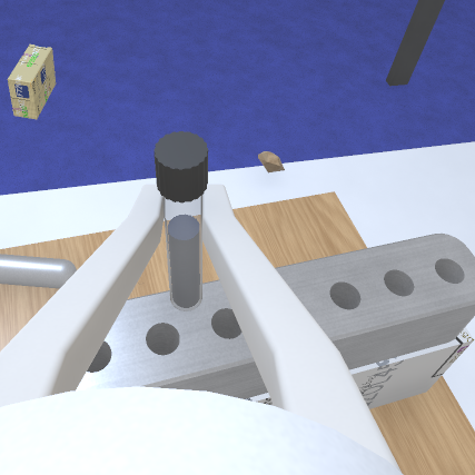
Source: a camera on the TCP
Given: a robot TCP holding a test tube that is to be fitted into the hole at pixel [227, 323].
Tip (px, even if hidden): (186, 298)
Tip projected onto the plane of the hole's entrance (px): (184, 311)
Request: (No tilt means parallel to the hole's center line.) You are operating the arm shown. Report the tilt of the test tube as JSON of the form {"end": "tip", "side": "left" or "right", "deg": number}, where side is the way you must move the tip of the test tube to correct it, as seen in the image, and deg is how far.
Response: {"end": "tip", "side": "left", "deg": 5.4}
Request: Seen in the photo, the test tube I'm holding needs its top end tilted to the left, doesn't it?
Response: No
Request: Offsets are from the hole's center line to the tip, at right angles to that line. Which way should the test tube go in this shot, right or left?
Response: It should go right.
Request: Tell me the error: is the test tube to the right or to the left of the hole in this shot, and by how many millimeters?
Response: To the left, 16.8 millimeters
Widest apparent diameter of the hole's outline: 33 px
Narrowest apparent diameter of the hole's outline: 30 px
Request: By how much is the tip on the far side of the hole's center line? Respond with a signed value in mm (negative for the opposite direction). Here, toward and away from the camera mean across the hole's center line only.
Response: 0.8
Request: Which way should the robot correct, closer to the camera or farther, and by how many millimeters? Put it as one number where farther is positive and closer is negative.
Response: -0.8 mm
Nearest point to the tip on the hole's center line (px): (231, 310)
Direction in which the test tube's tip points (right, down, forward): [0.00, 0.72, 0.69]
